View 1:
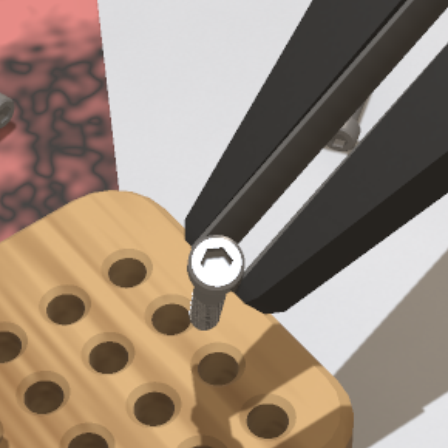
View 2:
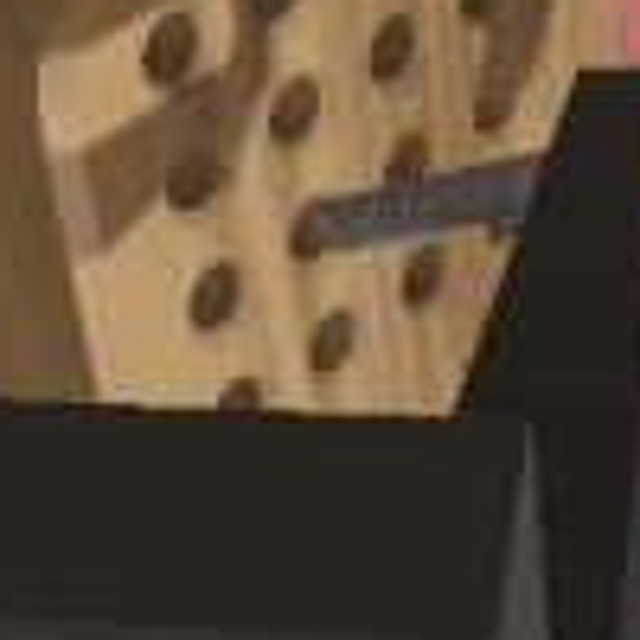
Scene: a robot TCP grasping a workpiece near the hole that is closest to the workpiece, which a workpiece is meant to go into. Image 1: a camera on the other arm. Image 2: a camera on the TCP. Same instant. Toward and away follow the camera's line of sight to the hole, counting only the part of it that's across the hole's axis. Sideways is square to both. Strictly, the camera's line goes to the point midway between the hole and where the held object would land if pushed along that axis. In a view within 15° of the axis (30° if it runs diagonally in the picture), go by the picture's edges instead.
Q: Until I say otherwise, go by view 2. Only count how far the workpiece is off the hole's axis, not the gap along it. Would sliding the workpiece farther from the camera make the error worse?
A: Yes
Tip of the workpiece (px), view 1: [204, 315]
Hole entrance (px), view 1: [217, 364]
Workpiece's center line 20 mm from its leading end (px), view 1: [211, 284]
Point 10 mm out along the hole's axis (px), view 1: [215, 319]
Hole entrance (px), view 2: [202, 180]
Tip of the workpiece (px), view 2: [336, 224]
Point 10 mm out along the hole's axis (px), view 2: [302, 225]
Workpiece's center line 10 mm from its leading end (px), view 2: [446, 201]
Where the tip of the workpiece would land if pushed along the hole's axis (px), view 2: [217, 172]
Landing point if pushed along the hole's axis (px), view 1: [208, 369]

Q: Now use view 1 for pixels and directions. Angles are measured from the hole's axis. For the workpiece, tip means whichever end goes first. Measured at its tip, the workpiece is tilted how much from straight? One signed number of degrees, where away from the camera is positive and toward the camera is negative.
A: +27°
